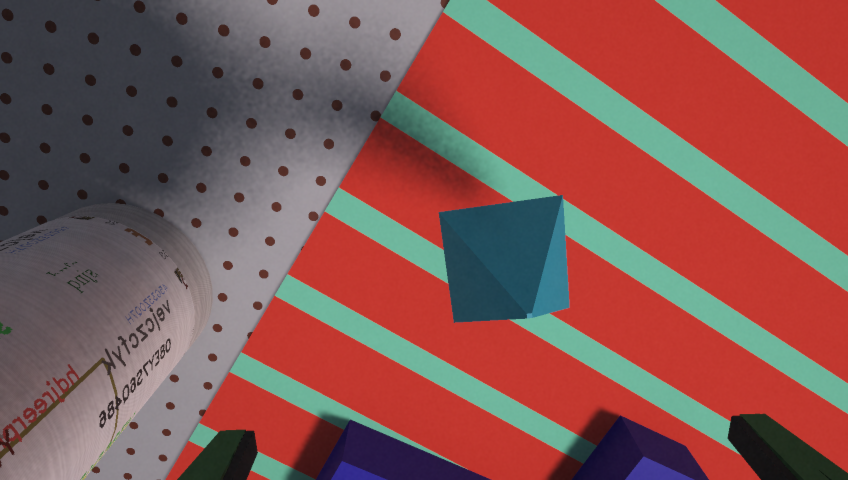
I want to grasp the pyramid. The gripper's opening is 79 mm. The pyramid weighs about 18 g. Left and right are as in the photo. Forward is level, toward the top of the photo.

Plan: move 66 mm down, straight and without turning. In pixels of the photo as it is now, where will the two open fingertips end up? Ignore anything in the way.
[324, 284] and [601, 275]

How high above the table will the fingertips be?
19 mm

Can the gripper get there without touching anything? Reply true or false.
true

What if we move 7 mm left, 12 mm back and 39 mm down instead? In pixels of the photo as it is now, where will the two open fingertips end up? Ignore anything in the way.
[279, 374] and [603, 364]

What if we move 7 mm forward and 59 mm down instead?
[318, 271] and [612, 261]

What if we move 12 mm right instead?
[326, 440] and [797, 426]

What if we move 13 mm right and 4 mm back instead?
[337, 458] and [802, 443]
